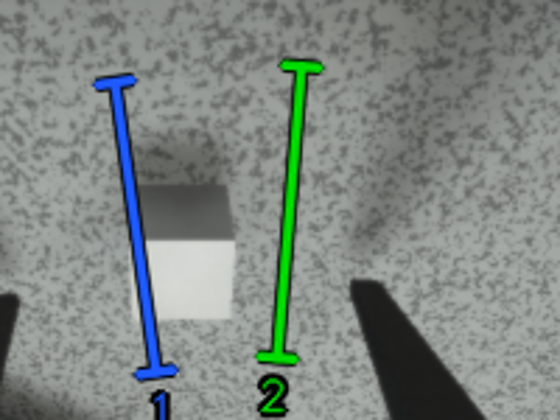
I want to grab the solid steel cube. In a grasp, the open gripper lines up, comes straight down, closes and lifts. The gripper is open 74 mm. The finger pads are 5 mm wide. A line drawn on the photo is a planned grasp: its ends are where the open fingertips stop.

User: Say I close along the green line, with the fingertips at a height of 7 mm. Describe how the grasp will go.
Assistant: The fingers miss it, and close on air.
